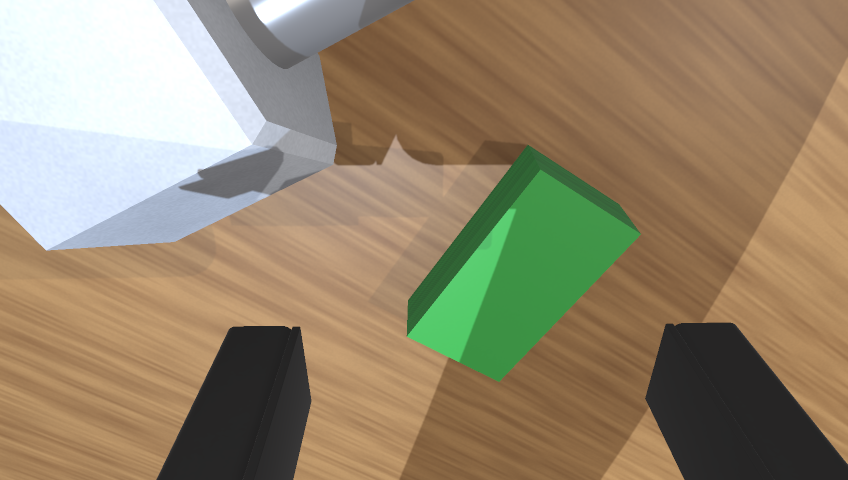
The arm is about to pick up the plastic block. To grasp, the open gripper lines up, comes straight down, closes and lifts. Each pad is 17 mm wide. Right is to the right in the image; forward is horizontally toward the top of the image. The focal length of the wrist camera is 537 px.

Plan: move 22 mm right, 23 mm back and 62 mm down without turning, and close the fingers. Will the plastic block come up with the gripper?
No.

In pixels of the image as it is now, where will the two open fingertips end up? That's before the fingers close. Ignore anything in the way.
(428, 278) and (633, 276)

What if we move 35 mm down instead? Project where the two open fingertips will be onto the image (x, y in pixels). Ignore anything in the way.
(334, 260) and (597, 258)

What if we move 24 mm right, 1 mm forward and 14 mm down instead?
(440, 312) and (749, 309)

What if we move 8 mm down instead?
(314, 335) and (638, 332)

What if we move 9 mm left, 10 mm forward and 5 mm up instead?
(234, 338) and (620, 335)
